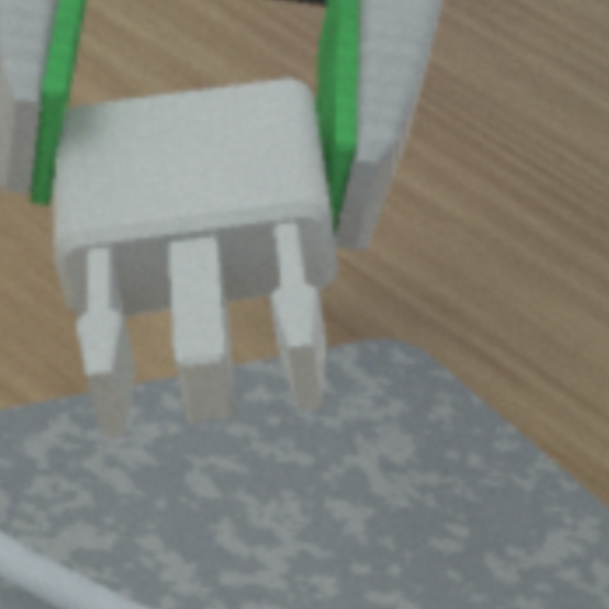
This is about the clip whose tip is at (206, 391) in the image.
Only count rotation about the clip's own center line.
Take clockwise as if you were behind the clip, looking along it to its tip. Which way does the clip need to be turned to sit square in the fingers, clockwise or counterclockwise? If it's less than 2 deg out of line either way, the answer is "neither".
Counterclockwise
